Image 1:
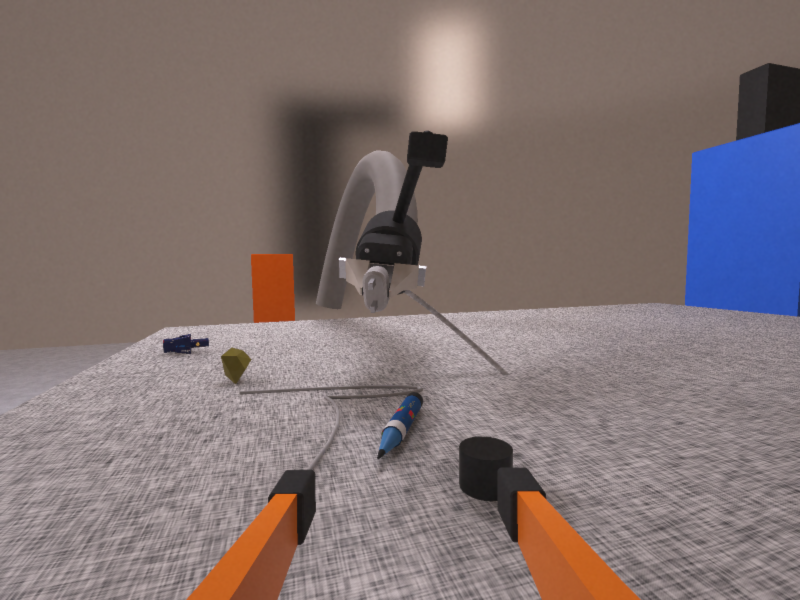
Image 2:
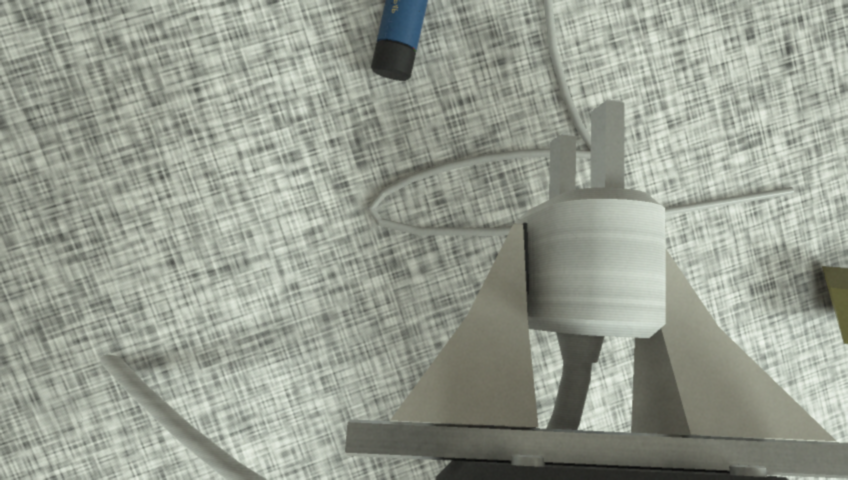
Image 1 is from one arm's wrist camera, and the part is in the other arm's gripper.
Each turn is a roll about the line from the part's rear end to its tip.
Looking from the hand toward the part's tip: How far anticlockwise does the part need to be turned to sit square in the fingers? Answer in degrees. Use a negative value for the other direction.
9
